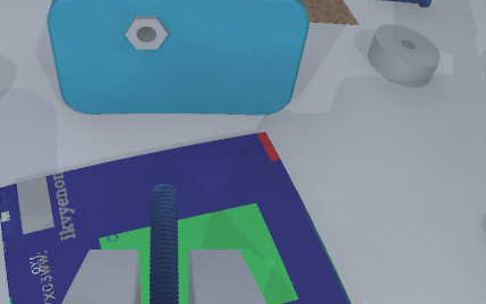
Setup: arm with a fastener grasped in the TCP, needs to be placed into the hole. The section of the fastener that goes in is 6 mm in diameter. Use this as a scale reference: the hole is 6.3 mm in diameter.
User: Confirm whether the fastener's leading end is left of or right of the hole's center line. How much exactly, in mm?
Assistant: right, 5 mm
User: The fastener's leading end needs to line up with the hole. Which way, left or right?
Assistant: left
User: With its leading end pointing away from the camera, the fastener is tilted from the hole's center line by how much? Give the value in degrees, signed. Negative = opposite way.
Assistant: 0
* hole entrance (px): (146, 34)
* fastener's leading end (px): (163, 191)
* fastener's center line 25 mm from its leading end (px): (164, 291)
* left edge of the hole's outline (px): (136, 34)
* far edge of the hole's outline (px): (146, 42)
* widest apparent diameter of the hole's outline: 20 px
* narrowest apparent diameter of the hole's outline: 16 px
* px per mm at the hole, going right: 3.2
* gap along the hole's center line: 65 mm
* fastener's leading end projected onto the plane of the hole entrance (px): (164, 29)
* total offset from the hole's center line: 6 mm
